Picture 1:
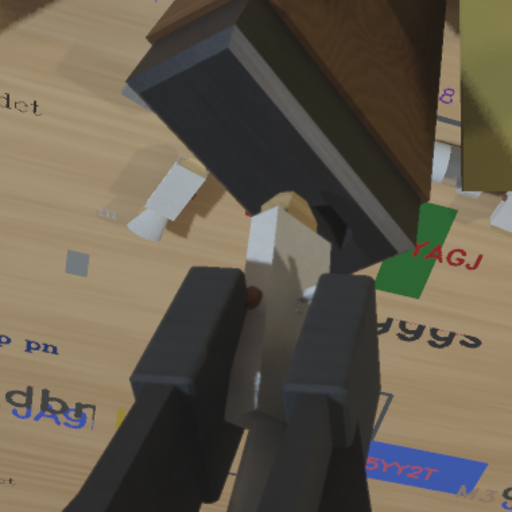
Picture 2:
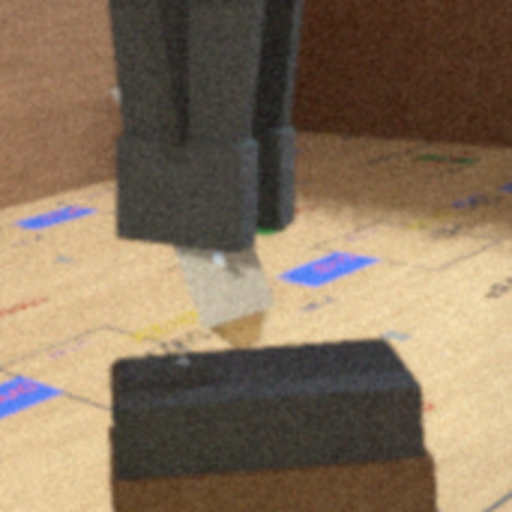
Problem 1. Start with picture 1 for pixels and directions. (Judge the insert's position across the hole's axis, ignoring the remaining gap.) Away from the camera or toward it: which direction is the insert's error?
Toward the camera.
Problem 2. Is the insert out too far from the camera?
No
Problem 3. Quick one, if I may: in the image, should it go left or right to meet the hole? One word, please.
right
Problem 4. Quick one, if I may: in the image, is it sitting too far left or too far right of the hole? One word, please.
left
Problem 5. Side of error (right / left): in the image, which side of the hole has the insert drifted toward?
Left
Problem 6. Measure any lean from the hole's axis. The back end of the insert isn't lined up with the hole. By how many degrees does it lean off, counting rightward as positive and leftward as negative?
+9.8°
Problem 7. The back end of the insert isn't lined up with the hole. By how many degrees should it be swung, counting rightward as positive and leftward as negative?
-9.8°
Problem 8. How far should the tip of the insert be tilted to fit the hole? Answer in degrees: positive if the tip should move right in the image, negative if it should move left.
+9.8°
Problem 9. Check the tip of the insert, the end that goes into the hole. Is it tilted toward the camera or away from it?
Toward the camera
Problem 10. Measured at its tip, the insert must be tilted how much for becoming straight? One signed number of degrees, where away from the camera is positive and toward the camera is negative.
+11.3°
